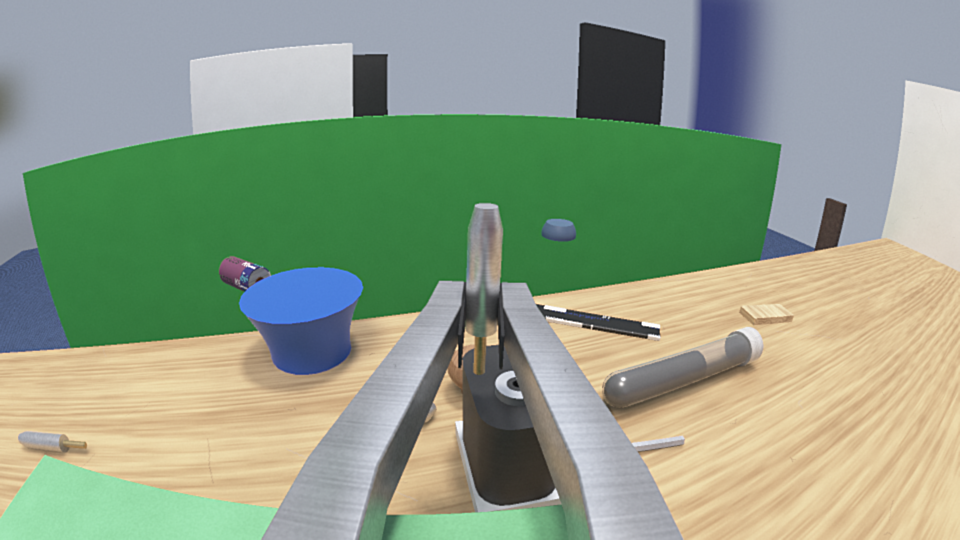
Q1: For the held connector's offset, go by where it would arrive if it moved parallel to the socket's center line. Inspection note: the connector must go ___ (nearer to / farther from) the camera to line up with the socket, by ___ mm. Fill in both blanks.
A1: Farther from, 3.2 mm
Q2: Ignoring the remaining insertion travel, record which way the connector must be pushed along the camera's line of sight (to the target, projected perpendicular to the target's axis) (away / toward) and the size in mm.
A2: Away, 3.2 mm
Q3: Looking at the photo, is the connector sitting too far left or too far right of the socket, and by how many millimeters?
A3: Too far left, 14.1 mm
